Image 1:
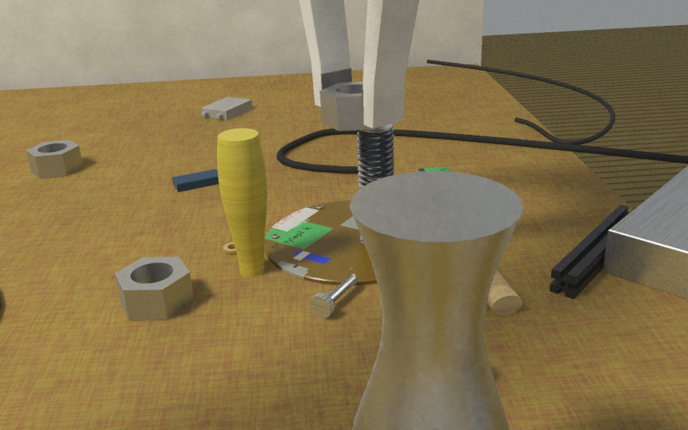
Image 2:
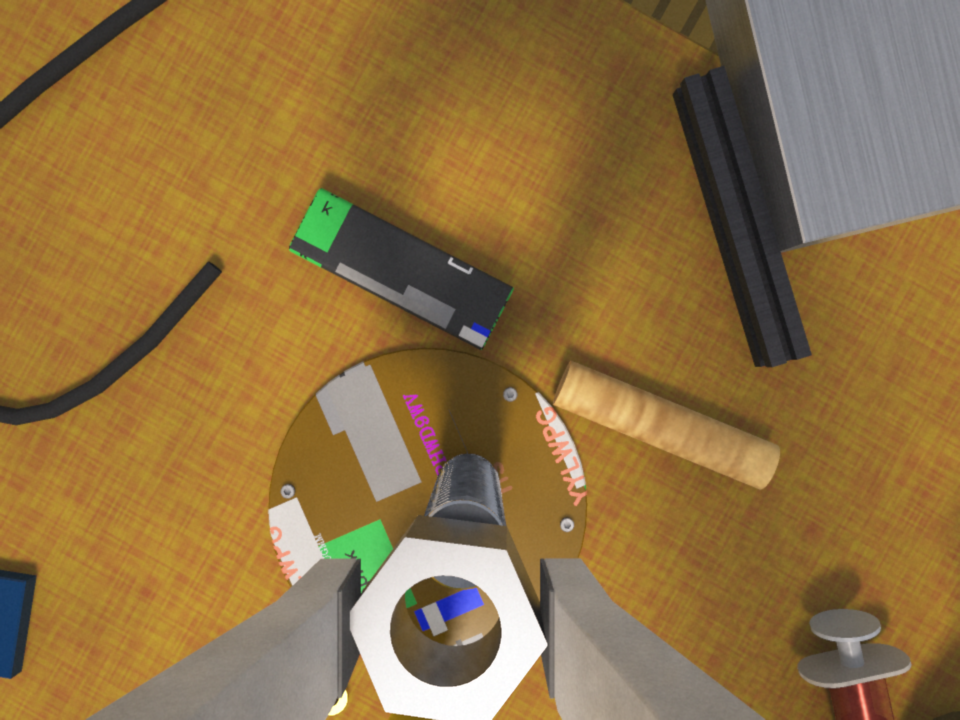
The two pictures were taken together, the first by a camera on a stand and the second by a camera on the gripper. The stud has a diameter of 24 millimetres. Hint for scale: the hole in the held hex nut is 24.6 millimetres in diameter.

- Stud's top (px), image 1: (375, 124)
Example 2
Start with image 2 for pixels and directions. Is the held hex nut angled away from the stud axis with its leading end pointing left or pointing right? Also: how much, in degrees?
Right, 3°
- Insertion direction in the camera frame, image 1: [0.04, 0.90, 0.42]
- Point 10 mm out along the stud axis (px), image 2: (461, 558)
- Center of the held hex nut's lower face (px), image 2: (453, 596)
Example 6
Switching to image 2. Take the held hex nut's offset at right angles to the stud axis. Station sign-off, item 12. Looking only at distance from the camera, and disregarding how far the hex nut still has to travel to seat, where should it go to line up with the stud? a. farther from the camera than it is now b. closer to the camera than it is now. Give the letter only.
b
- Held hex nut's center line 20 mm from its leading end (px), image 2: (445, 630)
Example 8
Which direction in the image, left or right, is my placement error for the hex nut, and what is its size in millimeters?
Left, 0.8 mm
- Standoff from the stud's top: 3.9 mm
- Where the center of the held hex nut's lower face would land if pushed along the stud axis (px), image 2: (454, 591)
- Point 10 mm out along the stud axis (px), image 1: (374, 109)
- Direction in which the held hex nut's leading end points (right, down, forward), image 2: [0.05, -0.01, 1.00]
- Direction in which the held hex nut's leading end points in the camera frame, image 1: [0.06, 0.92, 0.39]
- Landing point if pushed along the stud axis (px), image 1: (358, 127)
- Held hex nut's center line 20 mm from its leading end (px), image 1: (356, 89)
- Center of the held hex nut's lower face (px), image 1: (357, 121)
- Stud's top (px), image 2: (462, 545)
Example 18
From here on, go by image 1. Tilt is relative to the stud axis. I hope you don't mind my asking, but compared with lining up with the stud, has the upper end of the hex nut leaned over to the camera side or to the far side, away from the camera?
Far side
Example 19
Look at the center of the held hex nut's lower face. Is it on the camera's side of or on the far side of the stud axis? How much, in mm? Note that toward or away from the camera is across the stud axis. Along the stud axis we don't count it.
Camera's side, 5.0 mm
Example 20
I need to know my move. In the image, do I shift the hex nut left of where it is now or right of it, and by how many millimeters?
Right of it, 10.6 mm
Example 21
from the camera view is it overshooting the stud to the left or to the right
to the left
